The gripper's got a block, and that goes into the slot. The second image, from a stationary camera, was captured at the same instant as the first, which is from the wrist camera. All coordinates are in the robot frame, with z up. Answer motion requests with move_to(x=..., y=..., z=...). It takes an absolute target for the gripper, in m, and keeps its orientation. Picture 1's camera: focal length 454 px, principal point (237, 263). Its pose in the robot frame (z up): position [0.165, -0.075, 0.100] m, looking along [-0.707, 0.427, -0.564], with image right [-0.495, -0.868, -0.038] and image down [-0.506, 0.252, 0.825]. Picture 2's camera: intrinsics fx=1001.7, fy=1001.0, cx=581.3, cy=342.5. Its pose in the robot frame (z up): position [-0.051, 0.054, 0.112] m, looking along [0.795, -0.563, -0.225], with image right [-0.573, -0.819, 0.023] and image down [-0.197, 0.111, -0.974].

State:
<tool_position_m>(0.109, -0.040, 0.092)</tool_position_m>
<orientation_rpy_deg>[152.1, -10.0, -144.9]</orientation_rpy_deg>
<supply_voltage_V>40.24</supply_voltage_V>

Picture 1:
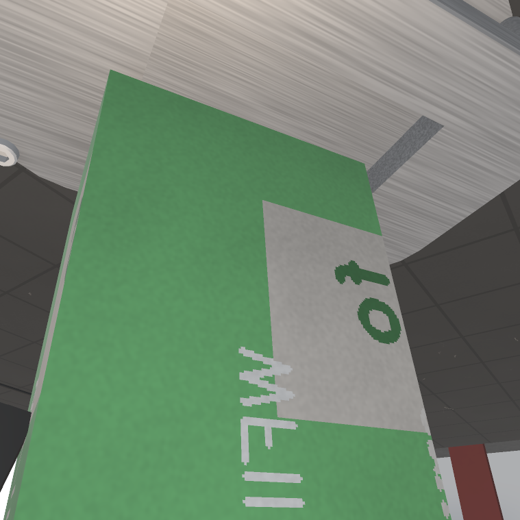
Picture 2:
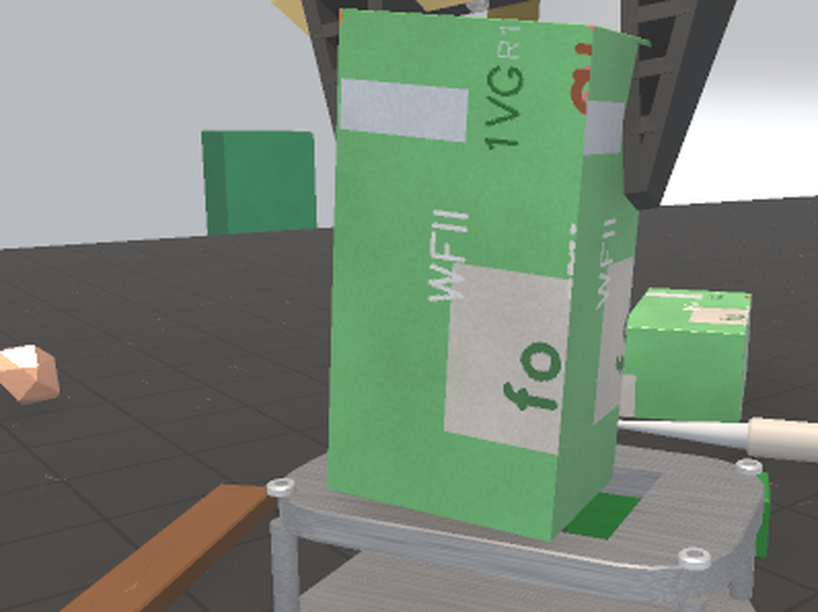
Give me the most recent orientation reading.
[152.1, -10.0, -144.9]

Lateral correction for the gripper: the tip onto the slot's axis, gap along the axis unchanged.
move_to(x=0.110, y=-0.052, z=0.092)

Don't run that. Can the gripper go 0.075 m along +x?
move_to(x=0.184, y=-0.040, z=0.092)
